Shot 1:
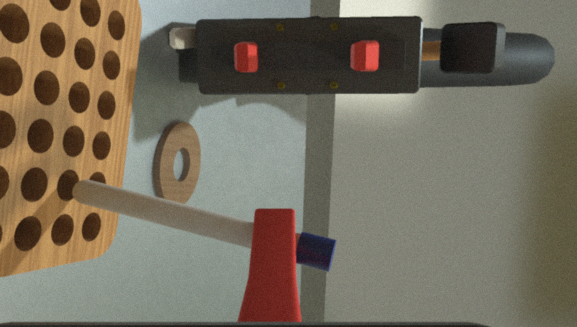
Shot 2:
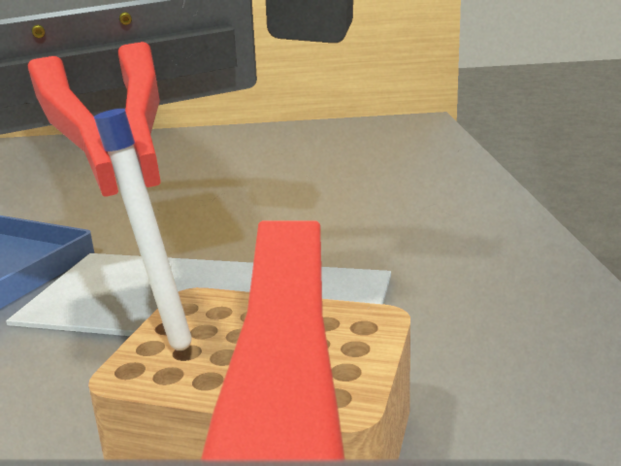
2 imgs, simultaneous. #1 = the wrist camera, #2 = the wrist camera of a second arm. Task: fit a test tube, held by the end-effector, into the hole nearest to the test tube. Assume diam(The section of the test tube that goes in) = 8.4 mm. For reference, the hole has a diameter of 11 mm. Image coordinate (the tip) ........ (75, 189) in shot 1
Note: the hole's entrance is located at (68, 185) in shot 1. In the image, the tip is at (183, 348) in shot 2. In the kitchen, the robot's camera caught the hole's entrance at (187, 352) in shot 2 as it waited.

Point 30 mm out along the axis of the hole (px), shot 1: (146, 195)
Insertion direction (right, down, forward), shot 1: [-0.96, -0.10, 0.25]
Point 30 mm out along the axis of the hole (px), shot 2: (177, 280)
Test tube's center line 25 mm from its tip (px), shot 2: (164, 290)
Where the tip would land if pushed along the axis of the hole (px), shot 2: (183, 353)
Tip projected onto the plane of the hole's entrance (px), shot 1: (69, 188)
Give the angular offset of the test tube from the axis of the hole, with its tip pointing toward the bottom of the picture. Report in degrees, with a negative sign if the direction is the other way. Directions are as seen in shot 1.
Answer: -6
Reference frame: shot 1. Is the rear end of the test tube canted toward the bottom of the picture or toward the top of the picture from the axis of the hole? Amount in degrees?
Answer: 6° down
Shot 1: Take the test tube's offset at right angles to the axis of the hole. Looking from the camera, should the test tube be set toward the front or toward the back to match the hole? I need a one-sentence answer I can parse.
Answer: It should be set toward the front.
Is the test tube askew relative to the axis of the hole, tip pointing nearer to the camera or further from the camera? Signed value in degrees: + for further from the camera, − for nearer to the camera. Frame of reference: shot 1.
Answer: -5
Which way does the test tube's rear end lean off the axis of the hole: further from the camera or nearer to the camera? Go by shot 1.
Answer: Further
